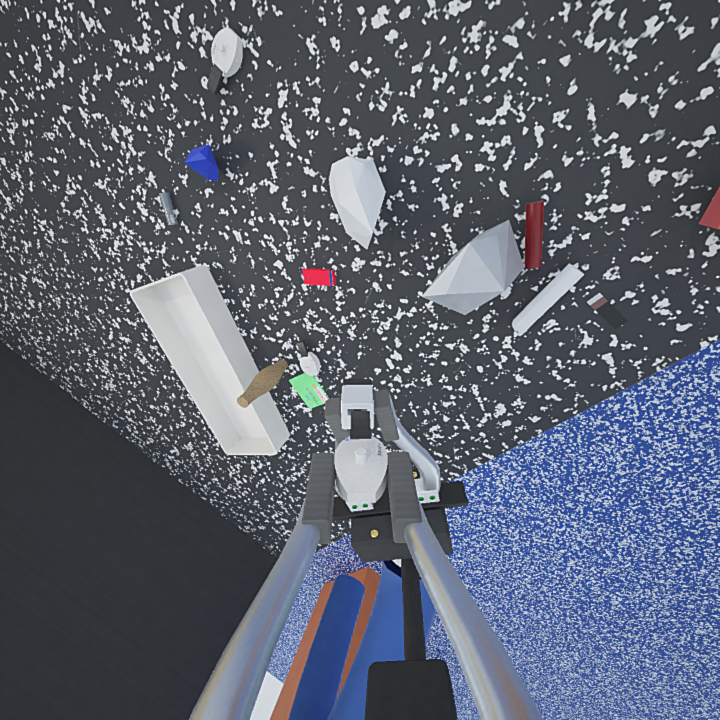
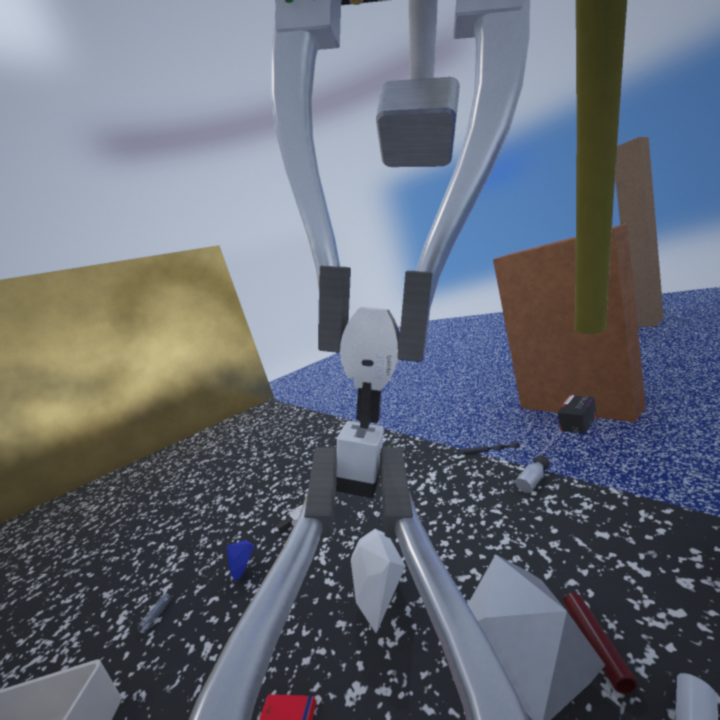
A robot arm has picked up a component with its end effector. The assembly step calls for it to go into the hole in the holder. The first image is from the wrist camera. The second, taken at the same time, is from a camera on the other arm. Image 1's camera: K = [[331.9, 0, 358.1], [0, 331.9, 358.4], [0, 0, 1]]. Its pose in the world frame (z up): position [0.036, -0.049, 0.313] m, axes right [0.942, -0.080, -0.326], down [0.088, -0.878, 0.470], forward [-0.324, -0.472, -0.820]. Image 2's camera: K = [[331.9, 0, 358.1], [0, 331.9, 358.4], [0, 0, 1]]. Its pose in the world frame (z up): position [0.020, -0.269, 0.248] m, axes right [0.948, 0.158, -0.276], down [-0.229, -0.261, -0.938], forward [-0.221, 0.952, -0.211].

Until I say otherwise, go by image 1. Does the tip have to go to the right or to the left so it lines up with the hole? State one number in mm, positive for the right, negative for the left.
-1
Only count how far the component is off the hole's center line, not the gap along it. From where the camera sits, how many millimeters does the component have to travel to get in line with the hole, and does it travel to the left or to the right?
1 mm, to the left
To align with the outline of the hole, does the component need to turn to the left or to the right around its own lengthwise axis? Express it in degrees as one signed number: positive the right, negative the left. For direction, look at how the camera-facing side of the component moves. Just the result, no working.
0.0
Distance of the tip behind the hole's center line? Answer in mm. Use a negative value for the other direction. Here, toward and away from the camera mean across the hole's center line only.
-2
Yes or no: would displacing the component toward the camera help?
No
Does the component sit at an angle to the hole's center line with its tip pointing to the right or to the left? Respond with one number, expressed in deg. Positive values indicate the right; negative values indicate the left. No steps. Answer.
0.0
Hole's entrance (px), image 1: (357, 417)
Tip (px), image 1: (360, 418)
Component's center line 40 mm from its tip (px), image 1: (361, 485)
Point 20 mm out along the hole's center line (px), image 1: (357, 445)
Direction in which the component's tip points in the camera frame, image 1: [0.00, -0.48, 0.88]
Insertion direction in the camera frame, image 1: [0.00, -0.48, 0.88]
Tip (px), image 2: (366, 423)
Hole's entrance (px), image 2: (361, 431)
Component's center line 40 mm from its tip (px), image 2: (372, 324)
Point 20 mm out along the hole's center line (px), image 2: (364, 384)
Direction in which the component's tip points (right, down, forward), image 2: [-0.05, 0.96, 0.28]
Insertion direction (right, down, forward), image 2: [-0.05, 0.96, 0.28]
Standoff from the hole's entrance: 3 mm
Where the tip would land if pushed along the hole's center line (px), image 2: (365, 430)
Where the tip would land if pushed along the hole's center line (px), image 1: (360, 414)
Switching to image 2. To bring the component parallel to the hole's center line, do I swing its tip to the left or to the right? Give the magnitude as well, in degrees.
0.0°
